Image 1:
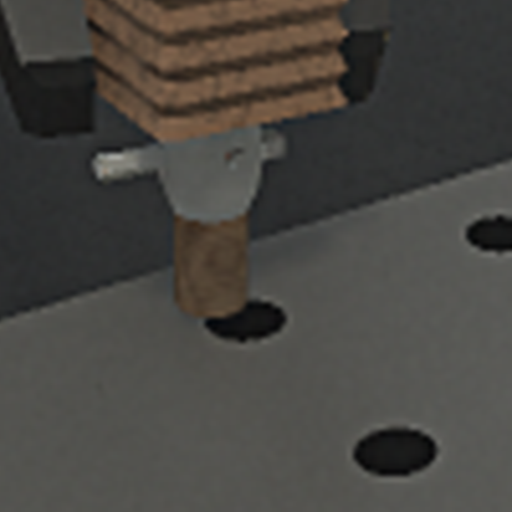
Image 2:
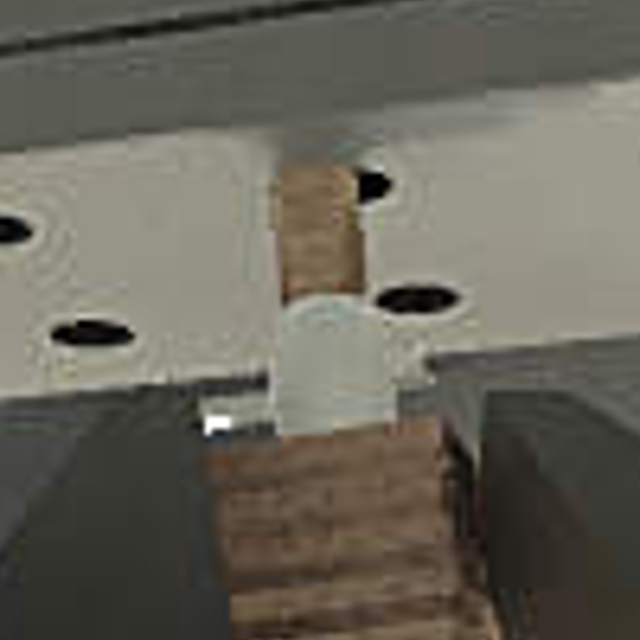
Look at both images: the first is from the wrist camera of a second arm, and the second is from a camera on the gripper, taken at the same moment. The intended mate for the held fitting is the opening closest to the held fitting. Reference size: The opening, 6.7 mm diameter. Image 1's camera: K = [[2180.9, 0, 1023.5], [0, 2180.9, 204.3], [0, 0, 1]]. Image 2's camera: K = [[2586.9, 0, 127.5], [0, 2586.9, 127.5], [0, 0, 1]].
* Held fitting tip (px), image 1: (211, 301)
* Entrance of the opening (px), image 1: (245, 320)
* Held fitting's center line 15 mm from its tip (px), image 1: (210, 148)
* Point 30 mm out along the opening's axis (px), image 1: (229, 11)
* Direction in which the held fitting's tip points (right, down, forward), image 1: [-0.15, 0.89, 0.43]
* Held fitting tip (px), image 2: (313, 181)
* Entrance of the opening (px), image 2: (344, 187)
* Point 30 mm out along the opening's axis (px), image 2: (360, 618)
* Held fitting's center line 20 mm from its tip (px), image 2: (340, 461)
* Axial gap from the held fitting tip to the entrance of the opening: 0.7 mm
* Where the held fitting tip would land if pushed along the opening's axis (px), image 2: (313, 172)
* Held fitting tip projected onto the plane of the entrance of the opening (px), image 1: (211, 308)
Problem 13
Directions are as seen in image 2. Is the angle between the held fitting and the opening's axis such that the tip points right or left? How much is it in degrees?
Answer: 3° left
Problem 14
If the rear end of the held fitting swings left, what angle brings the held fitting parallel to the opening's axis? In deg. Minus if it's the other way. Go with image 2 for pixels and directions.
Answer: +3
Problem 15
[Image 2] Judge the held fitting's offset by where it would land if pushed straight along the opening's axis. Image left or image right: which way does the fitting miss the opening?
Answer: Image left
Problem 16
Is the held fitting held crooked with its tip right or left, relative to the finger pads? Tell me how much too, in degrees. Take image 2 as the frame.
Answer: 3° left
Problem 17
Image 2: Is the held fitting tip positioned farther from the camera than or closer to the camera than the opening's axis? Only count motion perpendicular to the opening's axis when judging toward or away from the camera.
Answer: Closer
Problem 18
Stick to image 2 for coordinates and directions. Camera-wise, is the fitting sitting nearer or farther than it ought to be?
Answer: nearer
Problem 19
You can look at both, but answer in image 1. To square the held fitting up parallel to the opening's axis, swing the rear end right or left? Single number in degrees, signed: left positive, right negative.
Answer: +3
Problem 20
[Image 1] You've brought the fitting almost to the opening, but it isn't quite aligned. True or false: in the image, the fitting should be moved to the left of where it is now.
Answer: False
